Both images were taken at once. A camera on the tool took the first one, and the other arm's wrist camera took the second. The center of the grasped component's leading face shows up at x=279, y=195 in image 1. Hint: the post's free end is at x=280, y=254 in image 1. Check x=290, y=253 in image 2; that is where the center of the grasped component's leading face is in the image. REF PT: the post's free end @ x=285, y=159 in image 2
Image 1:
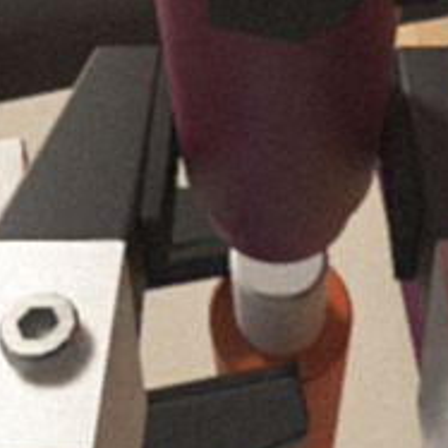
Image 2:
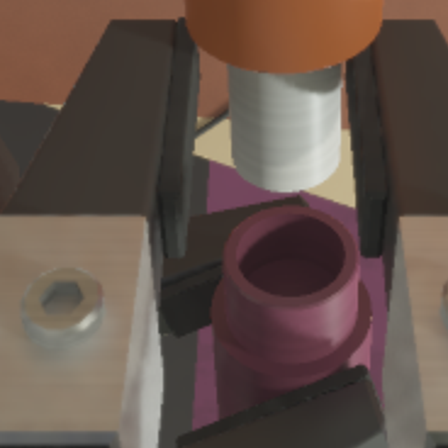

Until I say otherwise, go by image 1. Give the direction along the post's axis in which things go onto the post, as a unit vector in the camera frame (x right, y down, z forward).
[0.01, 0.63, 0.78]
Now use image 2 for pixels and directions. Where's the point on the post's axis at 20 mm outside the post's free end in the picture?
x=287, y=284
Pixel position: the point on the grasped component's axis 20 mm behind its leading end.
x=291, y=363
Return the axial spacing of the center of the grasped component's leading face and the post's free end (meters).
0.0148 m
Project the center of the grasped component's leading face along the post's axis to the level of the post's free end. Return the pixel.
x=289, y=158
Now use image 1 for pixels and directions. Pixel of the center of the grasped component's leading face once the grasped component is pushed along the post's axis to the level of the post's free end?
x=279, y=251
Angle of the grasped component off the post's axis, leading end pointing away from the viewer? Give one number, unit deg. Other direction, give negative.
0
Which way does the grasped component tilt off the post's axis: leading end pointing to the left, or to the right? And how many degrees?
0°
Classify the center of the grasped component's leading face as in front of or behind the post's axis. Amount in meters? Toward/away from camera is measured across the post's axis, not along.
behind, 0.0004 m
